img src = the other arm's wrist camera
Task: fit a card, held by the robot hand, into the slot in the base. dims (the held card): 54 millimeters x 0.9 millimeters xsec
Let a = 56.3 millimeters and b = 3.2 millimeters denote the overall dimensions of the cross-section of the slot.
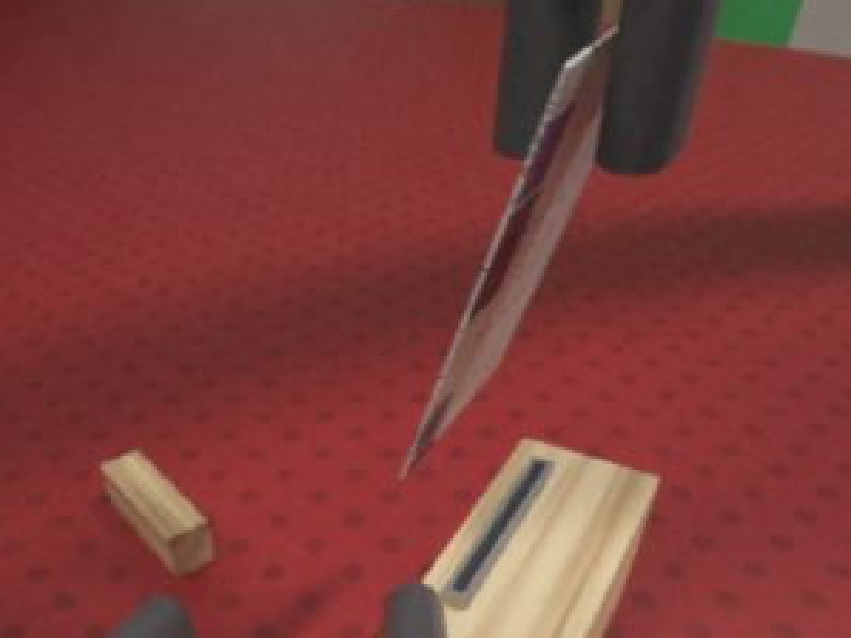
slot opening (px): x=503, y=520
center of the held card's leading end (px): x=453, y=416
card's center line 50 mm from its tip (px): x=534, y=232
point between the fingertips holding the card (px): x=587, y=147
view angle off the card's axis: 49°
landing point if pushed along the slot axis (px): x=448, y=485
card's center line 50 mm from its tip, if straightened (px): x=470, y=203

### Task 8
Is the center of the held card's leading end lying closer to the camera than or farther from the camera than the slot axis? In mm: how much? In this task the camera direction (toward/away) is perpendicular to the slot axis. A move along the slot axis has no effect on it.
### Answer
farther, 12.3 mm

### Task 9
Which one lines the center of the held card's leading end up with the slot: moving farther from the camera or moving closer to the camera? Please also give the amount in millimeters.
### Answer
closer, 12.3 mm

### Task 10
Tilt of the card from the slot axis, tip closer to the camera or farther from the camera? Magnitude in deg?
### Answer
farther, 9°

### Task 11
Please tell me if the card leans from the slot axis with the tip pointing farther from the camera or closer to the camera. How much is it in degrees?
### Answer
farther, 9°

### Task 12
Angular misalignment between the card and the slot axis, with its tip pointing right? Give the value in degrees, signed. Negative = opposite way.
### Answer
-15

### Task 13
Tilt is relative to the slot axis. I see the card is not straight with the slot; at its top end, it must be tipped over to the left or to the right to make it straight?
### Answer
It must be tipped to the left.

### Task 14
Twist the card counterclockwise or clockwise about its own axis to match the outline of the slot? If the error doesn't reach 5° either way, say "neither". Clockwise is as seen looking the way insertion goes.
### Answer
neither
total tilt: 18°
